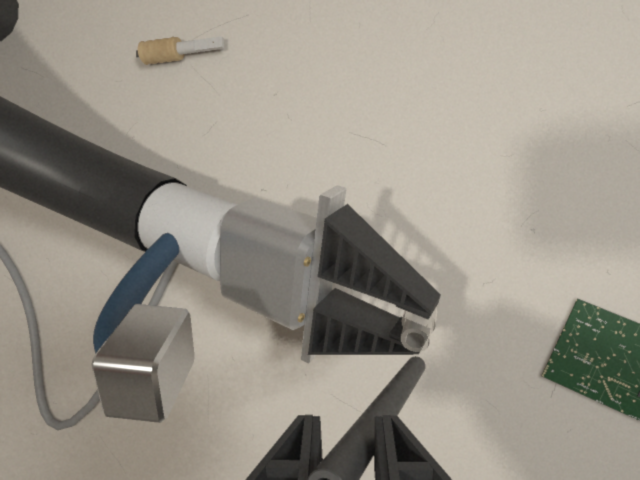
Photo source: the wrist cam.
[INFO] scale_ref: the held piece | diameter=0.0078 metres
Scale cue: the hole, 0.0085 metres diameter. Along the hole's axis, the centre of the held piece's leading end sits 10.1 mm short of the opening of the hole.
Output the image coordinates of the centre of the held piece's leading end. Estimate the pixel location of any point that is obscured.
(416, 365)
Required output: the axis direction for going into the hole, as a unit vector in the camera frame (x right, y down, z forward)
[0.31, -0.42, 0.85]
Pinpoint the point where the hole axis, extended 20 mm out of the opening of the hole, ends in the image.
(409, 370)
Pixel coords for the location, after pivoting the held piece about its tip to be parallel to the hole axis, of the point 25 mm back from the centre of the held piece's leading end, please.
(408, 409)
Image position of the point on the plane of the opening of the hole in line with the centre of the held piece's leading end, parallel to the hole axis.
(418, 350)
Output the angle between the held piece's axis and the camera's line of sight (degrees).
14
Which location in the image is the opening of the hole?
(415, 340)
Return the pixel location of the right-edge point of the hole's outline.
(424, 342)
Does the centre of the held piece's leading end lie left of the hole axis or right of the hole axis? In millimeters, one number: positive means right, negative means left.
2.4
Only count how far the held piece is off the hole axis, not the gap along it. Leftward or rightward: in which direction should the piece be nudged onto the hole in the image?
Leftward
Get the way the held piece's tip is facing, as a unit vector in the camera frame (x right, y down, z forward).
[0.36, 0.07, 0.93]
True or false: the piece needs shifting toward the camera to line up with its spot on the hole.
True
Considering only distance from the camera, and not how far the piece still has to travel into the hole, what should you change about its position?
Move it closer to the camera
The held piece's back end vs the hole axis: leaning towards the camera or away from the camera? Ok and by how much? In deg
28° towards
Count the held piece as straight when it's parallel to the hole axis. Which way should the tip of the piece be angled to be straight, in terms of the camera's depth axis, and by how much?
Toward the camera, 28°
